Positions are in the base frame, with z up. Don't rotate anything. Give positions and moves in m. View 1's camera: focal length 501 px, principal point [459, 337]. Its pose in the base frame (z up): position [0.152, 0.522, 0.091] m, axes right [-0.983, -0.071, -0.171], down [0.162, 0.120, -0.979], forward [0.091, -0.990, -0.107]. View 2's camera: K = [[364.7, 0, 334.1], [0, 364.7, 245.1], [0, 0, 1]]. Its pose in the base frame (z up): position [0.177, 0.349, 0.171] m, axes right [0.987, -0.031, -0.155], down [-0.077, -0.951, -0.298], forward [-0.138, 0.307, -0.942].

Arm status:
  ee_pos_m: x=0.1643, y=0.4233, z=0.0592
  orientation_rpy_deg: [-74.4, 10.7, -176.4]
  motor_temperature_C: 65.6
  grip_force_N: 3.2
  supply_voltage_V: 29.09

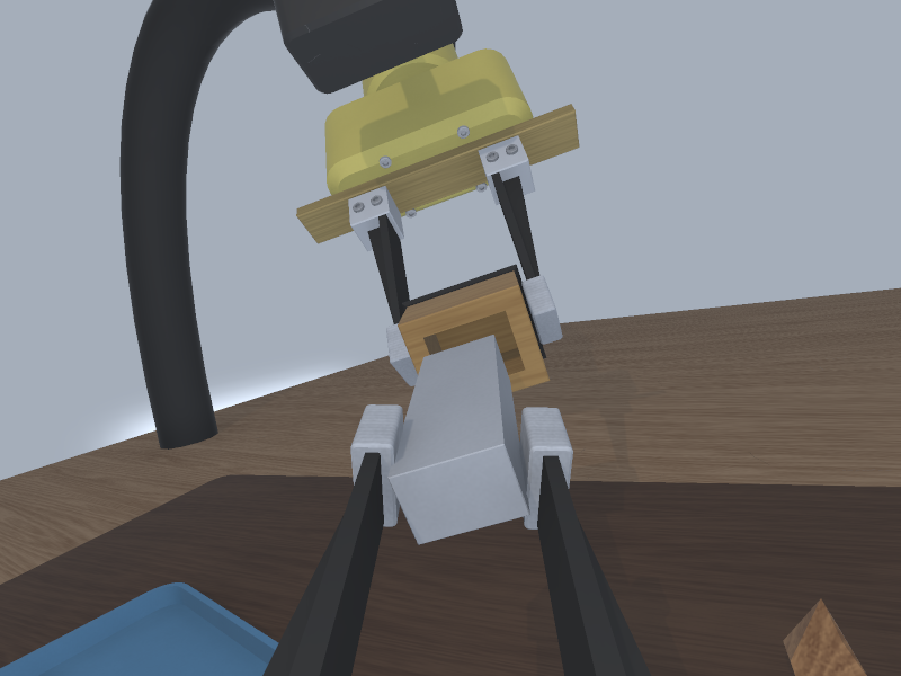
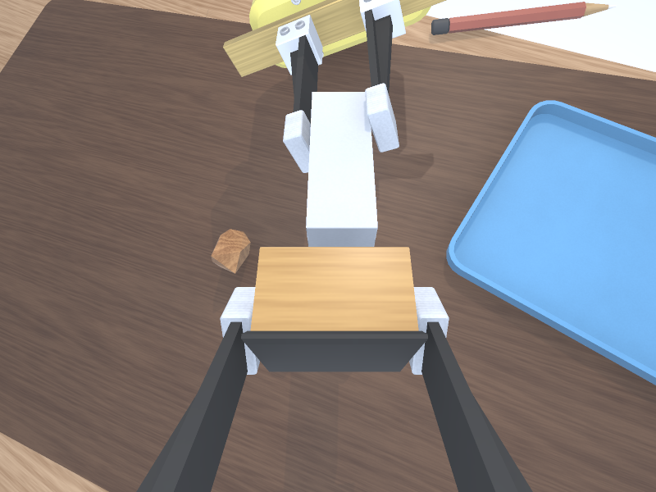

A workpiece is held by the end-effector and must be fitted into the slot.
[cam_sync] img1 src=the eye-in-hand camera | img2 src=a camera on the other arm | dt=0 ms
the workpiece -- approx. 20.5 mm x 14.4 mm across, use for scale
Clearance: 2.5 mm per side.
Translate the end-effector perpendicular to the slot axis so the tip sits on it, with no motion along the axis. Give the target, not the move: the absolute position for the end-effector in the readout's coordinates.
x=0.1622, y=0.4233, z=0.0594
